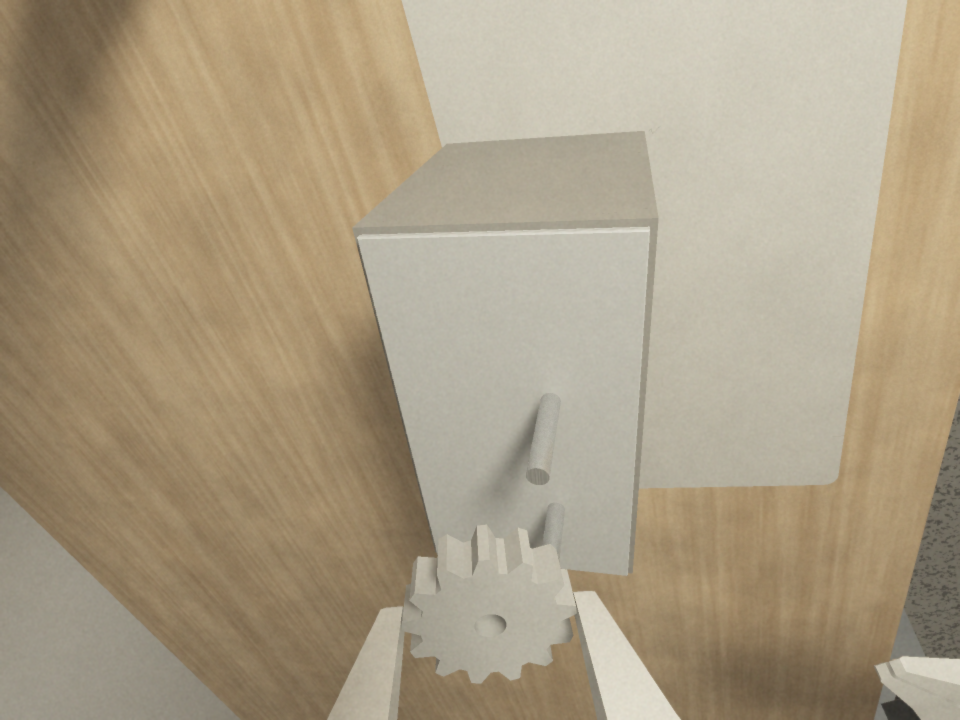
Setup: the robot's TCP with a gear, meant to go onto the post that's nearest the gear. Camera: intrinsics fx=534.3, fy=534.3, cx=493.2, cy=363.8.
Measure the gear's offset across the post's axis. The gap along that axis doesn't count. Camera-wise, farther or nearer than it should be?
Farther
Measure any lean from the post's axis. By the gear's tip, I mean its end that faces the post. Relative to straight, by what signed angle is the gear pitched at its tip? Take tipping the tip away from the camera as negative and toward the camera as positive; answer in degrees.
-12.1°
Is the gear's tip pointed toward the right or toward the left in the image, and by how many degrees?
Toward the left, 13.4°
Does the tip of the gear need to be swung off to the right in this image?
Yes.
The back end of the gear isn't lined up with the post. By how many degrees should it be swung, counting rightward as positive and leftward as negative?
-13.4°
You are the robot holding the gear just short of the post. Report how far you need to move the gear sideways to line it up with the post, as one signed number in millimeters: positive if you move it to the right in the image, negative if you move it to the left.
+7.9 mm
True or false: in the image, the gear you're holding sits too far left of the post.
True
